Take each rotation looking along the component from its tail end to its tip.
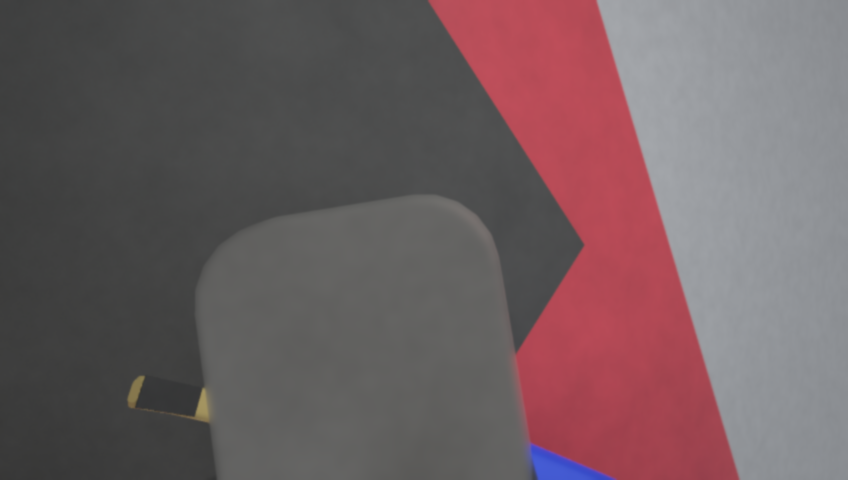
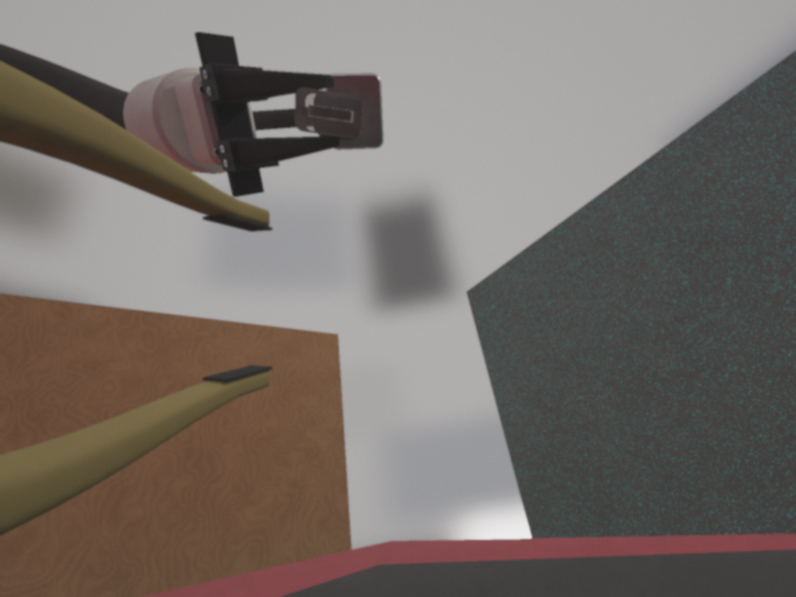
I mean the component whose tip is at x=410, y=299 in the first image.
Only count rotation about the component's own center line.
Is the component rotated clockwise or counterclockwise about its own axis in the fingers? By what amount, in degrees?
Counterclockwise, 10°
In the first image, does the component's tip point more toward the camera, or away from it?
Away
